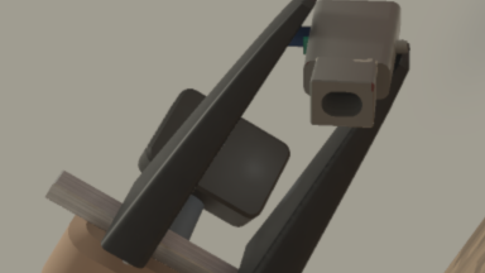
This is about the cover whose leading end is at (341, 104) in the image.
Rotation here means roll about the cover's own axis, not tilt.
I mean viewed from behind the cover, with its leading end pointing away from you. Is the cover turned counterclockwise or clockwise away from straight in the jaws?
clockwise
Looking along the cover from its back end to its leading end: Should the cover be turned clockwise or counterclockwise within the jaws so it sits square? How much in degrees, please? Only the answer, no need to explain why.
counterclockwise, 32°
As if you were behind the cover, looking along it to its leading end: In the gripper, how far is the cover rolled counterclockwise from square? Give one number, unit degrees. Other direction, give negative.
-32
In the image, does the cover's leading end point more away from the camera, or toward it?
toward
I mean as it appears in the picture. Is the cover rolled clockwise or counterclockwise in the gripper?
counterclockwise
